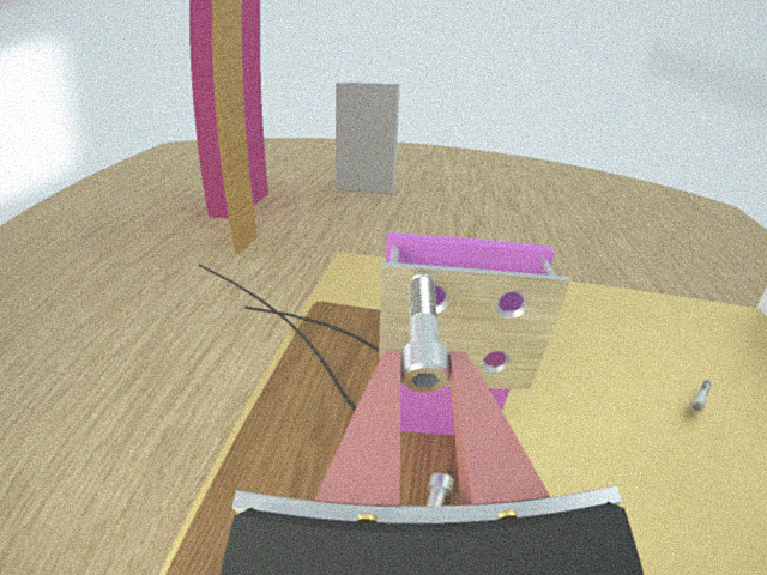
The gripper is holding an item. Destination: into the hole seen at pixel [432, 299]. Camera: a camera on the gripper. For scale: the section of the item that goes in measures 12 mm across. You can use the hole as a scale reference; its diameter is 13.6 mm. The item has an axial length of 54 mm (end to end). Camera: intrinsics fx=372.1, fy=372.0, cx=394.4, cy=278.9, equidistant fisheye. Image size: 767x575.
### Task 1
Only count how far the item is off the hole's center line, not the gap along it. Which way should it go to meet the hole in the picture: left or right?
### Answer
Right

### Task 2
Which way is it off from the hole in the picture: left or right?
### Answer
Left

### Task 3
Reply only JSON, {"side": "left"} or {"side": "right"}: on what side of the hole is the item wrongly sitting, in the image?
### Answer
{"side": "left"}

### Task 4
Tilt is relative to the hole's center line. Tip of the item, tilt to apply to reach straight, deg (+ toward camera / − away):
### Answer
-8.2°

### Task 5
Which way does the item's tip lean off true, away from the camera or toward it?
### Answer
Toward

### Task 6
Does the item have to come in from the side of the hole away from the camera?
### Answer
No

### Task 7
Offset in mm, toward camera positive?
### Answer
15 mm

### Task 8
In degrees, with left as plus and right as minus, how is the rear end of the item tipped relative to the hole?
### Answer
-2.4°
